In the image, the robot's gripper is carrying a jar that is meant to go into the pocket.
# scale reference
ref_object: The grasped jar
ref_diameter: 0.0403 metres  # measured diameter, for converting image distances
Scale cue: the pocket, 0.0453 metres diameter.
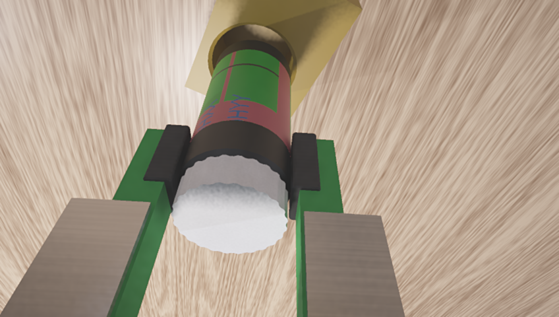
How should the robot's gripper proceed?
It's lined up and straight, so guide it straight in.
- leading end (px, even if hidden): x=253, y=74
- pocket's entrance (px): x=252, y=66
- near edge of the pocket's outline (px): x=259, y=27
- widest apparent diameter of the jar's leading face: 68 px
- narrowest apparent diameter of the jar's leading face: 60 px
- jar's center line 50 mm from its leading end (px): x=244, y=132
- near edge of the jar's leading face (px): x=258, y=42
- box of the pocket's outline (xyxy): [211, 26, 293, 101]
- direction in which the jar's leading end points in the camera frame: [0.02, -0.68, 0.73]
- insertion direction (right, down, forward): [0.03, -0.68, 0.73]
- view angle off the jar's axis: 29.6°
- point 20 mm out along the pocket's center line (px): x=249, y=85
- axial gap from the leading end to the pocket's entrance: 7 mm
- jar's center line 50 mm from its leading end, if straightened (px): x=243, y=132
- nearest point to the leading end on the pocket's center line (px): x=251, y=73
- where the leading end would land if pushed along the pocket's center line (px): x=254, y=67
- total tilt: 0.1°
